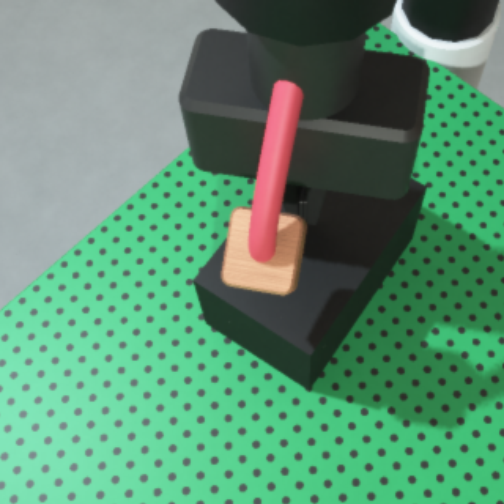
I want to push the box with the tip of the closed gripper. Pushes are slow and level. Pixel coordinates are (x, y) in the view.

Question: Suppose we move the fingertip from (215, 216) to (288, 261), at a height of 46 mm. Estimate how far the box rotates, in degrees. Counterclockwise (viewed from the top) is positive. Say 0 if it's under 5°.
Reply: 21
